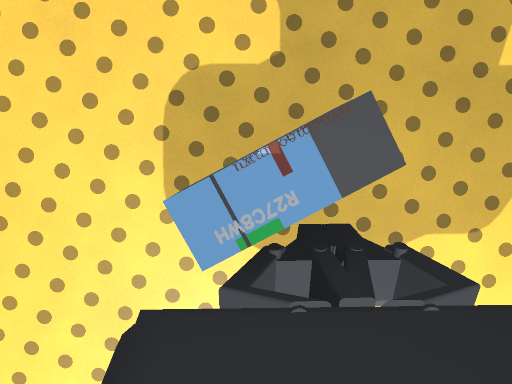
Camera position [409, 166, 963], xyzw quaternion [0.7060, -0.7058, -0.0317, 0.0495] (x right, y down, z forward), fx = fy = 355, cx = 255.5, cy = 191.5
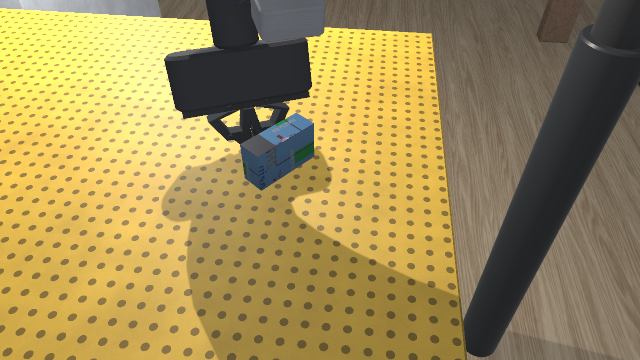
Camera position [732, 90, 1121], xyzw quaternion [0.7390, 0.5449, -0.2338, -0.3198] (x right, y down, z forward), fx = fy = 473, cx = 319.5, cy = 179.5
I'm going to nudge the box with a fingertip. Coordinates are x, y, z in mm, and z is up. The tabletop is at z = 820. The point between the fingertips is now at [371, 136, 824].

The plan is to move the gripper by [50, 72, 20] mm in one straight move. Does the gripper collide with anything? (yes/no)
yes
